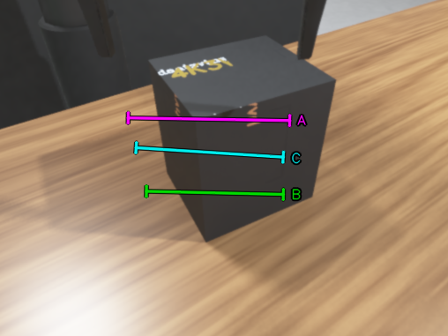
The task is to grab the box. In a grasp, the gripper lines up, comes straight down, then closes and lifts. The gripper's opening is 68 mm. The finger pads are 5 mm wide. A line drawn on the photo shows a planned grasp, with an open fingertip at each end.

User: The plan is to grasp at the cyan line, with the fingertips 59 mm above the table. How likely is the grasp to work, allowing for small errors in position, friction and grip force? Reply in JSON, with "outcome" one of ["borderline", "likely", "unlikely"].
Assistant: {"outcome": "unlikely"}
